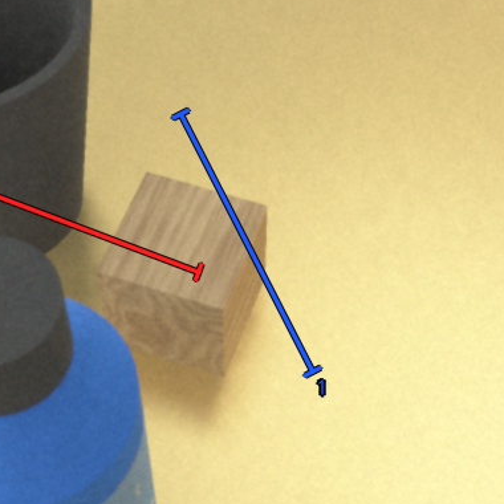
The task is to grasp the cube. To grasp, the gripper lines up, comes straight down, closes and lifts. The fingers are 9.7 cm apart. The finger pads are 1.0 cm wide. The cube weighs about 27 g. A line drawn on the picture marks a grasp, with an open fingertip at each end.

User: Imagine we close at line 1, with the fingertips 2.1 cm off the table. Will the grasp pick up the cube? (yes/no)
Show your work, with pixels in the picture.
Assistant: Open fingertips: (180, 114) and (312, 371)
Way in: clear.
The fingers overlap it by 1.5 cm from their tips.
They meet a corner or a slope.
That's too steep for friction to hold.
Answer: no
